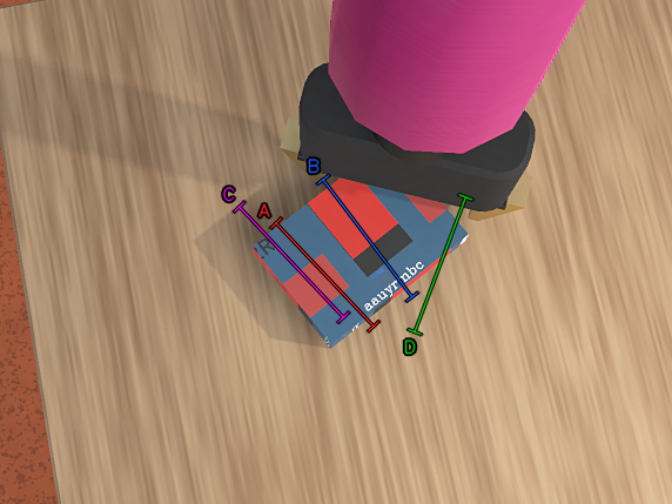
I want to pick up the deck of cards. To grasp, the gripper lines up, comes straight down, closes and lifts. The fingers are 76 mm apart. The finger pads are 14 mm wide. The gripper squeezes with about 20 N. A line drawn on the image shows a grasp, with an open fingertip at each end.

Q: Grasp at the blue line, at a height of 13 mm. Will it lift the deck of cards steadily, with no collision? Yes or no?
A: Yes
